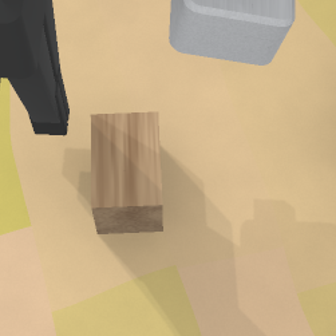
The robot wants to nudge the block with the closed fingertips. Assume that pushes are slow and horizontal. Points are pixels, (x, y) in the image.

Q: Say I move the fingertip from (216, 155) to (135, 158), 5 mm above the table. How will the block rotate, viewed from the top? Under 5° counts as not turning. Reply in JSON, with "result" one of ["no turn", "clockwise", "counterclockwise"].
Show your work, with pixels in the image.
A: In the image, it goes mostly left.
The center of mass is at (127, 173). Projected to the push's height, it's at (128, 183).
The push's line passes above the center of mass.
Pushing left, above the center of mass, turns it counterclockwise.
Answer: {"result": "counterclockwise"}
